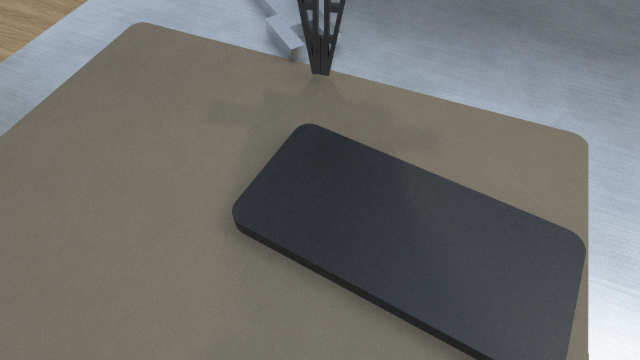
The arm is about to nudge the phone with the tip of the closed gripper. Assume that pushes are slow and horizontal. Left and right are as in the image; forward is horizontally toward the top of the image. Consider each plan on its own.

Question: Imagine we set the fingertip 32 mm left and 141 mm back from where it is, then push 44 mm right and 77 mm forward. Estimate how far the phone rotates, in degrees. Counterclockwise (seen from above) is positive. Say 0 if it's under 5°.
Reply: -39

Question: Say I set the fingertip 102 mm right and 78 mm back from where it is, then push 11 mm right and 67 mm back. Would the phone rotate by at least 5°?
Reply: Yes.

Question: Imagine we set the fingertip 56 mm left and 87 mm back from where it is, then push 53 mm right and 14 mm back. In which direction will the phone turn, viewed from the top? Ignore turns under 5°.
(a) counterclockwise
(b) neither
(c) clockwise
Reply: b

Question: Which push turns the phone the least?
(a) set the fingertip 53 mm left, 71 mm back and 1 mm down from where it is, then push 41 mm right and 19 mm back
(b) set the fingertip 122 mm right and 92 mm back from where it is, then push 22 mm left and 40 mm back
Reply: (a)

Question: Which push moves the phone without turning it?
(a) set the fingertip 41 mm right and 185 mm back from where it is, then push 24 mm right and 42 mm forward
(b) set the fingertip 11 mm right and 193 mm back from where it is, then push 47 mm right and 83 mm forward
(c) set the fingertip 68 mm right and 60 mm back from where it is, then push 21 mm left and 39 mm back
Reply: (c)

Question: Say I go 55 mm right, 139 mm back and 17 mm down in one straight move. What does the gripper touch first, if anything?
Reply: The table

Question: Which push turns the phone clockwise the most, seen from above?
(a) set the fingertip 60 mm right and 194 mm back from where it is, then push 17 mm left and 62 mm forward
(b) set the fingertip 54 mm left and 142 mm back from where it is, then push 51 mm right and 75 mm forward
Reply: (b)

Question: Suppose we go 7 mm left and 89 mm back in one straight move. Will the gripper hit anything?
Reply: Yes
